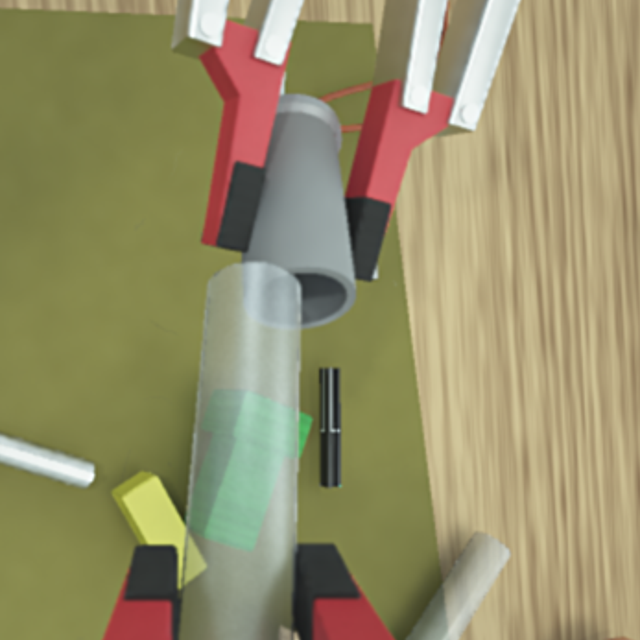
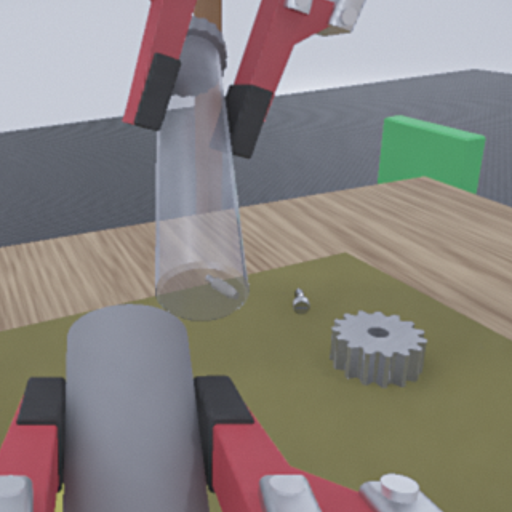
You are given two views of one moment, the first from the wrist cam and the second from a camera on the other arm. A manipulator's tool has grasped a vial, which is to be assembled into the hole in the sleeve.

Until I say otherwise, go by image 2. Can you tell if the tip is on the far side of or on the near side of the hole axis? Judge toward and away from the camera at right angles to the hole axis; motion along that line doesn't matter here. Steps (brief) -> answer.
Image 2: tip at (201, 296), hole at (127, 339)
Image 1: tip at (253, 287), hole at (299, 300)
Let g be the gap along the axis, d the offset away from image 2's camera, and s the offset to the right in image 2
s ≈ 16.9 mm
In image 2 it looks 8.6 mm out along the axis: 0.84 g - 0.54 d + 0.04 s = 8.6
In image 1 it looks -3.8 mm out along the axis: 0.84 g + 0.43 d - 0.34 s = -3.8
Solving: g = 5.5 mm, d = -6.2 mm
Answer: Near side
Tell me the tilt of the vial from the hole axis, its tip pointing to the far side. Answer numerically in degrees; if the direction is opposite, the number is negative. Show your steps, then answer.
Tip at (201, 296)
50 mm back along its center line: (193, 151)
If it were straight, that would be at (178, 146)
The difference has a component of 6.7 px to the far side
At about 2.87 px/mm, that's 6.7 / 2.87 = 2.3 mm
Its tail end leans asin(2.3 / 50) = 3° that way, so its tip points to the near side
Answer: -3
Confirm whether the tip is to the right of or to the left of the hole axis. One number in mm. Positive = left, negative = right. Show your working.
Tip at (201, 296), hole at (127, 339)
Gap along the axis ≈ 5.5 mm
Pushed straight in, it lands at (205, 317)
Its miss has a component of 79.8 px right
Scale that way ≈ 4.72 px/mm
Offset = 79.8 / 4.72 = 16.9 mm
Answer: -16.9
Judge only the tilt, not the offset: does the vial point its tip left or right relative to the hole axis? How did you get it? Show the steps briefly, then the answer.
Tip at (201, 296)
50 mm back along its center line: (193, 151)
If it were straight, that would be at (178, 146)
The difference has a component of 14.3 px right
At about 3.77 px/mm, that's 14.3 / 3.77 = 3.8 mm
Its tail end leans asin(3.8 / 50) = 4° that way, so its tip points left
Answer: Left
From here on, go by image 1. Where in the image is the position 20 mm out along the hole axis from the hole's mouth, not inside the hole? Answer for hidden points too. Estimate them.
(306, 376)
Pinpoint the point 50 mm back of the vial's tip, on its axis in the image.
(241, 515)
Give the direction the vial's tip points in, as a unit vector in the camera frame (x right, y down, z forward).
[0.08, -0.89, 0.44]
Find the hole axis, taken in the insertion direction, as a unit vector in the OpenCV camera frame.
[-0.01, -0.89, 0.45]
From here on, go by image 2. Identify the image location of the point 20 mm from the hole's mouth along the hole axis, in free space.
(123, 268)
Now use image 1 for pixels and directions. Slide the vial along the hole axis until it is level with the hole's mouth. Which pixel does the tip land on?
(252, 266)
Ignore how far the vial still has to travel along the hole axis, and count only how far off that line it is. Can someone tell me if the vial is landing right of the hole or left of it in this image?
It's landing left of it.
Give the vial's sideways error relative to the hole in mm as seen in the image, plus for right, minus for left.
-9.9 mm
